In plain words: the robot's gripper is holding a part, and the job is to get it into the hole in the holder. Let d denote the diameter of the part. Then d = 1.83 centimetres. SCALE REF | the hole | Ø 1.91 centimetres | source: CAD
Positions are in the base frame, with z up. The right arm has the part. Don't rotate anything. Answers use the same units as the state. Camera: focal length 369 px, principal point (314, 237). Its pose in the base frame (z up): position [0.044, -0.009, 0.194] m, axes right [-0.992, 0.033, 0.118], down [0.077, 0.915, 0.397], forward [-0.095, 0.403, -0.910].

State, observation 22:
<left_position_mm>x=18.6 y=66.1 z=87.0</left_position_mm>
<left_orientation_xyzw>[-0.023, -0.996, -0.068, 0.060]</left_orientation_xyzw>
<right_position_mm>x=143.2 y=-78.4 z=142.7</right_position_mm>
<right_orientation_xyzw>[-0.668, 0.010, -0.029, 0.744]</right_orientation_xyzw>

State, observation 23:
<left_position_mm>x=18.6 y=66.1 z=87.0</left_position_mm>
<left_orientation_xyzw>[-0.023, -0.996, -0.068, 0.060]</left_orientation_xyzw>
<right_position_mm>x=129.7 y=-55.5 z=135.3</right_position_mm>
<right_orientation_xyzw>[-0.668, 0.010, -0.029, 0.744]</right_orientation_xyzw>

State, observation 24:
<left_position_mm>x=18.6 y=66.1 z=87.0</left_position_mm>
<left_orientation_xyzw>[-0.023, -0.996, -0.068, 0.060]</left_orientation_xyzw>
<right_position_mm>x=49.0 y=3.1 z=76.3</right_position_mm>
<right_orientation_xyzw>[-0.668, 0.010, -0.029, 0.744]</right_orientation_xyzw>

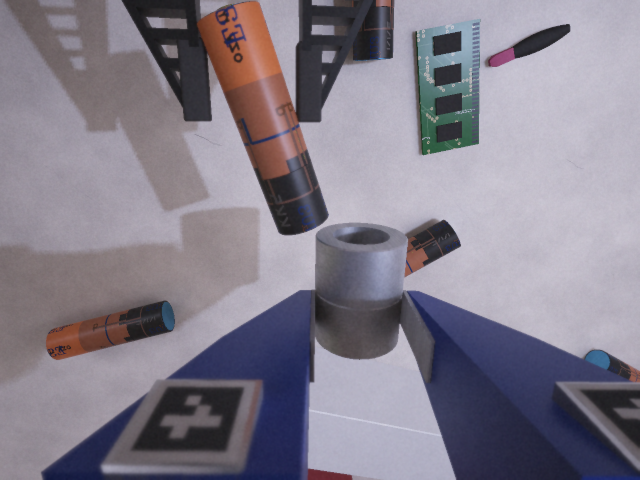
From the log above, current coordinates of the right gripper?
x=49.0 y=3.1 z=76.3
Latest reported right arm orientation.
[-0.668, 0.010, -0.029, 0.744]
